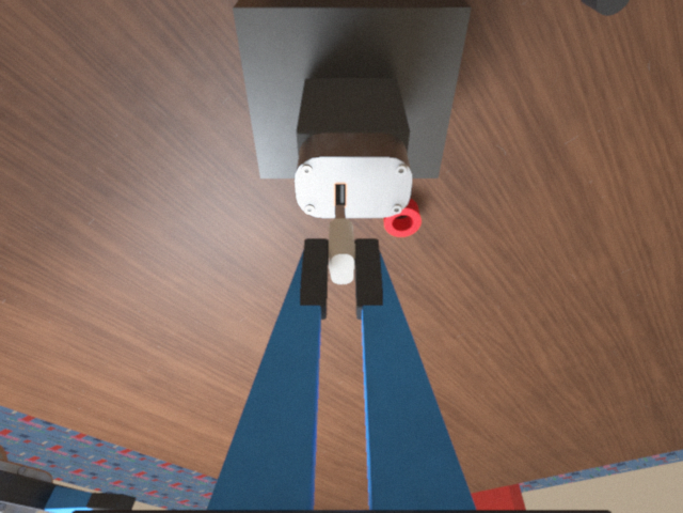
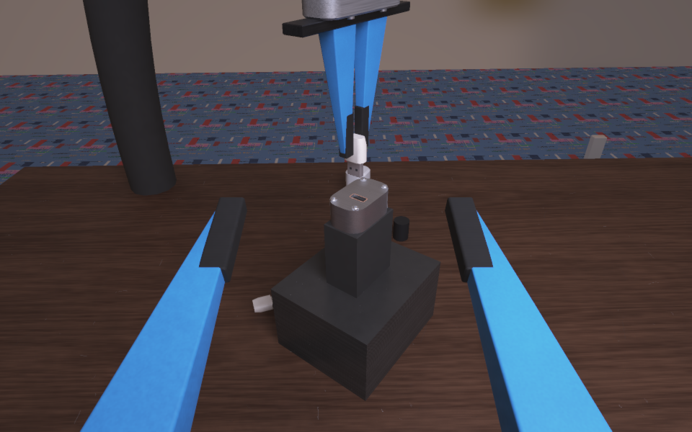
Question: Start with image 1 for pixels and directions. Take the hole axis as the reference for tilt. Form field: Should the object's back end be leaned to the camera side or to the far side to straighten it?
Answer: The back end should be leaned 2° to the far side.

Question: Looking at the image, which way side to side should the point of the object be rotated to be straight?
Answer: Right

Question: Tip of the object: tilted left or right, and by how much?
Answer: Left by 2°

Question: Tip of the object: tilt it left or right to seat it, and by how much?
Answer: Right by 2°

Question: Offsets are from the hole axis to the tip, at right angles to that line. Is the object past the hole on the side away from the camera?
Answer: No

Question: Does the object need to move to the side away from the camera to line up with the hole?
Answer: Yes
